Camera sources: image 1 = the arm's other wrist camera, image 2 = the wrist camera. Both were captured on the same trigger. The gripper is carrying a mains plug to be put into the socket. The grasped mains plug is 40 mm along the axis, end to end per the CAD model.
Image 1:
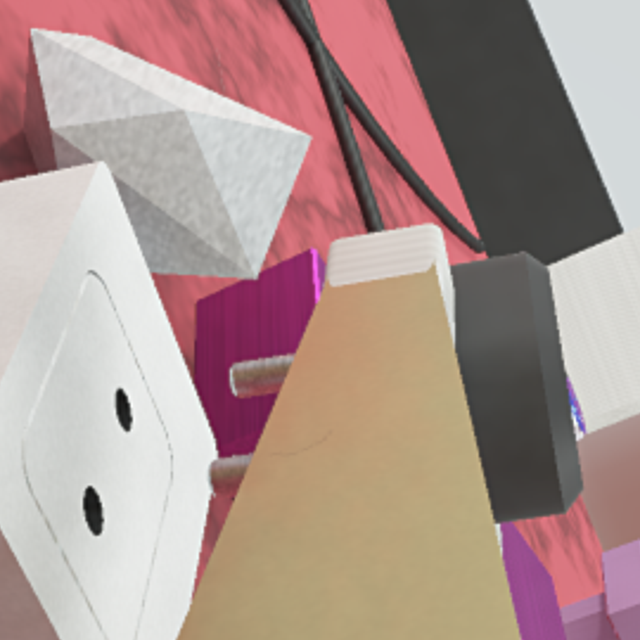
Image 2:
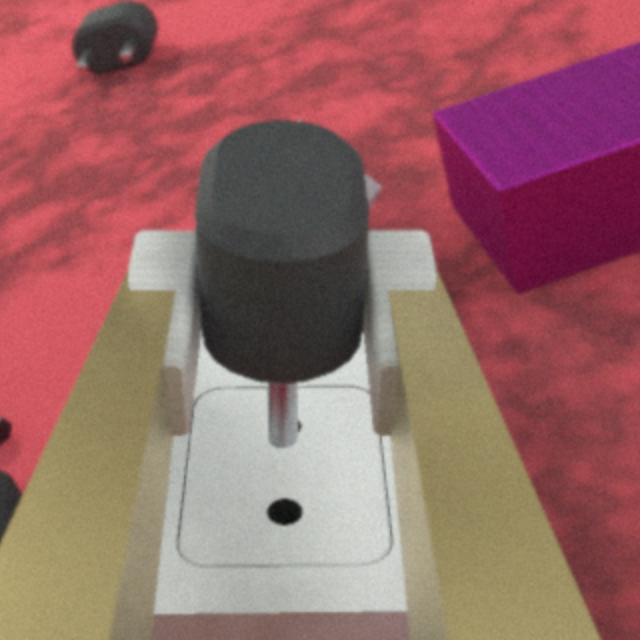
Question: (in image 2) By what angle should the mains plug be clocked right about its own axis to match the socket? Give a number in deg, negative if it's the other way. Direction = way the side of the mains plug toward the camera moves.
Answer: 0
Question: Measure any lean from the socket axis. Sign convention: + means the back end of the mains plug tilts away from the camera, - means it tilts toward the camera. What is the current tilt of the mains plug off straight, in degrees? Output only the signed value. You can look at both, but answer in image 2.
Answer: -2
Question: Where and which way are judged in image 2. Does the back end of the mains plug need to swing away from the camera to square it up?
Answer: Yes
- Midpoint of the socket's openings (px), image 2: (285, 467)
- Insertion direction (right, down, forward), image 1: [-0.98, 0.18, 0.10]
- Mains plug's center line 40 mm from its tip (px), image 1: (564, 374)
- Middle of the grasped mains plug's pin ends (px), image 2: (282, 396)
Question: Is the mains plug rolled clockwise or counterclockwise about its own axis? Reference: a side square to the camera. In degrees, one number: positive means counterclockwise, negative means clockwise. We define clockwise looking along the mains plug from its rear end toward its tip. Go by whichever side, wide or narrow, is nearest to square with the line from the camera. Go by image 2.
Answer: 0
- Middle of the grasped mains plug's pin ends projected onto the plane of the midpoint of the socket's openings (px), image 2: (284, 460)
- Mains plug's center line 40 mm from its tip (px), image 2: (282, 172)
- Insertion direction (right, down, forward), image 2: [0.02, 0.84, 0.55]
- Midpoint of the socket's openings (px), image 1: (109, 457)
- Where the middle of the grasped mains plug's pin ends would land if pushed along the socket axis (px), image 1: (111, 449)
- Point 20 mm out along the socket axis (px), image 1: (275, 426)
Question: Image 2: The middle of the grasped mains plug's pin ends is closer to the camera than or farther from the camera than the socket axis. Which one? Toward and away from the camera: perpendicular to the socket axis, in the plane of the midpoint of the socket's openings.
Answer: Farther
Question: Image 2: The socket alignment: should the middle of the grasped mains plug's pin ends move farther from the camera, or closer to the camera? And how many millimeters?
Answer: Closer, 1.6 mm
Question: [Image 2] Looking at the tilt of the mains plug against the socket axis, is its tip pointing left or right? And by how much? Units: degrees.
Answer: Left, 1°
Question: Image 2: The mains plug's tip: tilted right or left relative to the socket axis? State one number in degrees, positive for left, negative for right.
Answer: 1
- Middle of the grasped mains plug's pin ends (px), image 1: (223, 428)
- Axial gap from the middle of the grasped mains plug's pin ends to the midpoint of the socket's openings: 13.7 mm
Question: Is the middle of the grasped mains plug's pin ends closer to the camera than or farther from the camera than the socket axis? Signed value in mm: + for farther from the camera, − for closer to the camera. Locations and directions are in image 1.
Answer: 1.3
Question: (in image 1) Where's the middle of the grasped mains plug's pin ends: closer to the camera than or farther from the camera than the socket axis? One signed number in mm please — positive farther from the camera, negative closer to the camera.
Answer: 1.3
